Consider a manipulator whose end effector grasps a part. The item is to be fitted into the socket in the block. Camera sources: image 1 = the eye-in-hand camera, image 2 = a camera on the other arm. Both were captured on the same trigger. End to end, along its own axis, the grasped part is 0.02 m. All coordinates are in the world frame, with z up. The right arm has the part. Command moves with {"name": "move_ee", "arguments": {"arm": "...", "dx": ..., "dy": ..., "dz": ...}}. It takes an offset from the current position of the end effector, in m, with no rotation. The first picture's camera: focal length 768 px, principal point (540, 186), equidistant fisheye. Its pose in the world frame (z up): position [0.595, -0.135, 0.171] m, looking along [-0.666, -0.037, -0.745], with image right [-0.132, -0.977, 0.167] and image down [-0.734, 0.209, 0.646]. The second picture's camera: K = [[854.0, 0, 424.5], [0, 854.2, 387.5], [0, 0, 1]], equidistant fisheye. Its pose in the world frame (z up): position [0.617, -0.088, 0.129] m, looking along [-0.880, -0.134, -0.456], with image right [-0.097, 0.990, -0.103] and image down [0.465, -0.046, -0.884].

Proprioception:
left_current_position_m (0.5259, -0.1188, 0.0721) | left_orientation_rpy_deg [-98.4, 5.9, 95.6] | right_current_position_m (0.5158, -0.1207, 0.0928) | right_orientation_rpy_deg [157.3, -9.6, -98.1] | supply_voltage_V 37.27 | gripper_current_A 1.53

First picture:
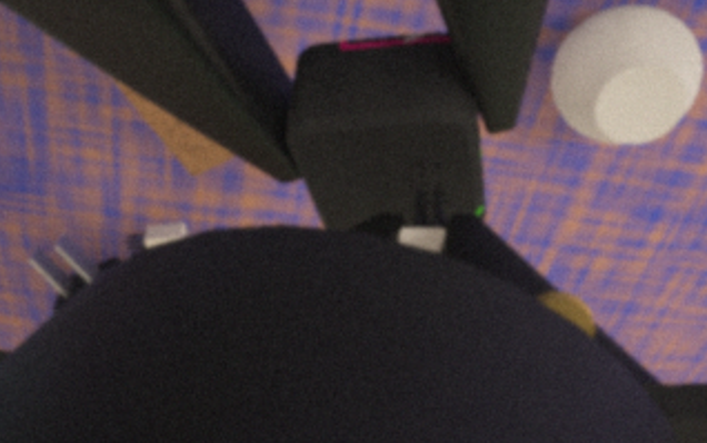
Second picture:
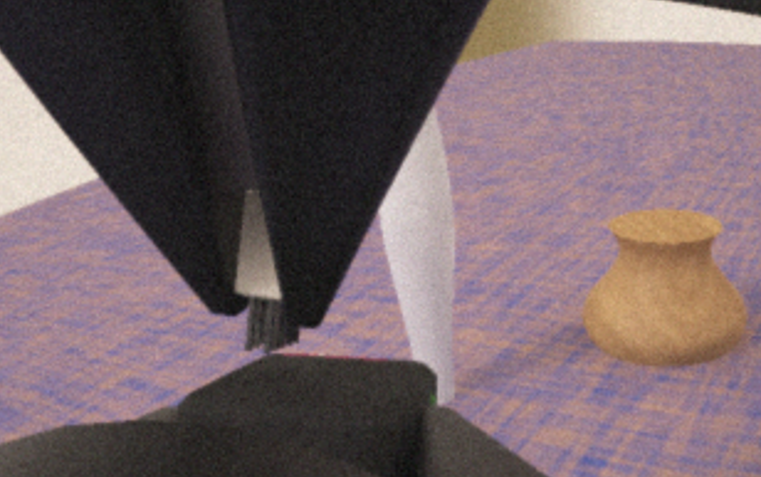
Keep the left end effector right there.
{"name": "move_ee", "arguments": {"arm": "left", "dx": 0.0000, "dy": 0.0000, "dz": 0.0000}}
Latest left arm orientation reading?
[-98.4, 5.9, 95.6]
